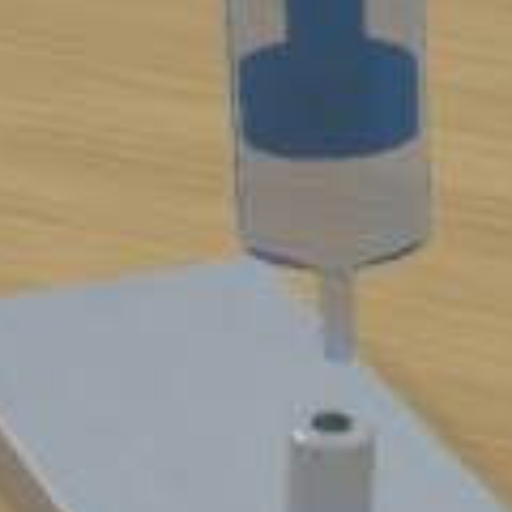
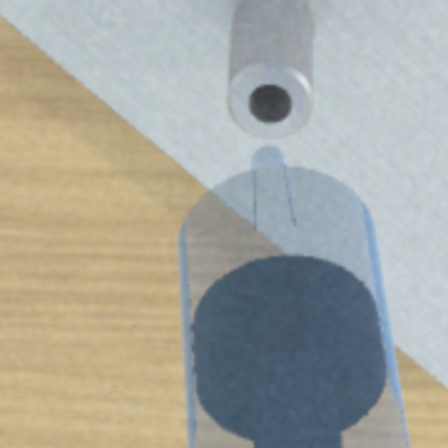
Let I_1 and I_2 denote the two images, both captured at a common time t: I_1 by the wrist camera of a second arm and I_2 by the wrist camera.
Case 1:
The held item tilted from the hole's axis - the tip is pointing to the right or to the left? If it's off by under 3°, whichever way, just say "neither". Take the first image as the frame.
Right
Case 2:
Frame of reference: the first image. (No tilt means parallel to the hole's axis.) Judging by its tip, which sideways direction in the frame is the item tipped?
Right
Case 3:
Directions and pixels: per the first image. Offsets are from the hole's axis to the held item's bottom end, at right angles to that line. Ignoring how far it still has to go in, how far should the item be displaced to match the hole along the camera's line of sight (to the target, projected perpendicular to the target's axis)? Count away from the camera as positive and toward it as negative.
-1.4 mm
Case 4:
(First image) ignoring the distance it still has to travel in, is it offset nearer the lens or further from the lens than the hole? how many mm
further from the lens, 1.4 mm
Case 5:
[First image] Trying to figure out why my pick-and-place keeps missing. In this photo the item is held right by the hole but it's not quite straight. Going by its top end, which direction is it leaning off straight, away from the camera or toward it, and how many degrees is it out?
Away from the camera, 4°
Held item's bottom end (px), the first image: (340, 356)
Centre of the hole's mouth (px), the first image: (332, 422)
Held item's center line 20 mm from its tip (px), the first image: (331, 147)
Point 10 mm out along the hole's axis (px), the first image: (335, 324)
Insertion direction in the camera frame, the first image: [-0.03, 0.84, 0.53]
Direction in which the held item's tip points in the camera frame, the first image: [0.04, 0.88, 0.47]
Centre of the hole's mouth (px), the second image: (270, 104)
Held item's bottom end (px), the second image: (267, 158)
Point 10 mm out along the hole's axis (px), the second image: (267, 171)
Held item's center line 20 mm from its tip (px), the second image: (284, 314)
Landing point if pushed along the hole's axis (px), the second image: (269, 118)
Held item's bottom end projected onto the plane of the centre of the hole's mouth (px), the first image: (338, 415)
